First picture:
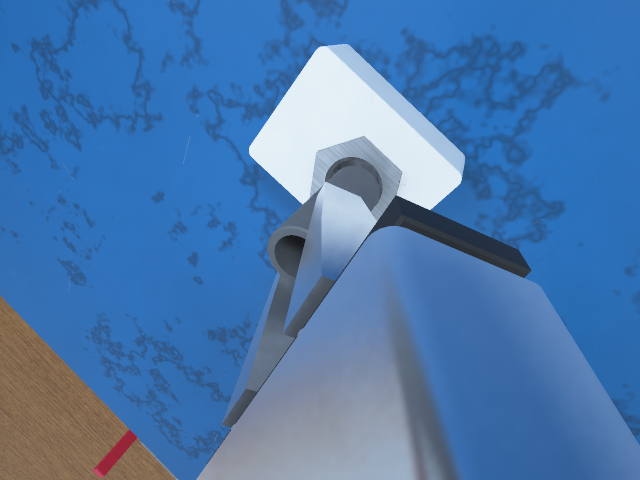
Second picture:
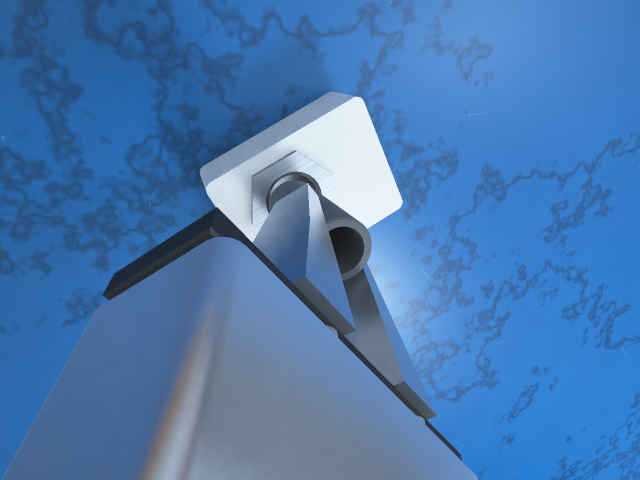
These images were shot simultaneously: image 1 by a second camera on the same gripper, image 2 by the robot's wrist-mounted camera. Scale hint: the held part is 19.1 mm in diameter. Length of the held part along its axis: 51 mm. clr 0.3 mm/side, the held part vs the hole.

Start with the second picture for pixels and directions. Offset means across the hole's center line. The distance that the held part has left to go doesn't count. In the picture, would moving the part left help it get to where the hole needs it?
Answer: No

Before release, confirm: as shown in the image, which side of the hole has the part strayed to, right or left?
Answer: Left

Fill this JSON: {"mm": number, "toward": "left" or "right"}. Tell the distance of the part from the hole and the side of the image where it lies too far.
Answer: {"mm": 1.2, "toward": "left"}

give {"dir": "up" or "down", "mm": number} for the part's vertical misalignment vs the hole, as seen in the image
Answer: {"dir": "down", "mm": 1.0}

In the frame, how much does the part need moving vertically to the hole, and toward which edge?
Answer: 1.0 mm, toward the top edge

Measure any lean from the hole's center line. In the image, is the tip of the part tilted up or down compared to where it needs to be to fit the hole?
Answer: down

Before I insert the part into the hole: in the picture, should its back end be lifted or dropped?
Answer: Dropped

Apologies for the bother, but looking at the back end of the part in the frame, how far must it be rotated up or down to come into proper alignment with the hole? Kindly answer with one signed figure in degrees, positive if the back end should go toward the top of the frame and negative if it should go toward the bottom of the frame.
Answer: -4°

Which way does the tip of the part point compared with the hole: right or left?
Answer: Right
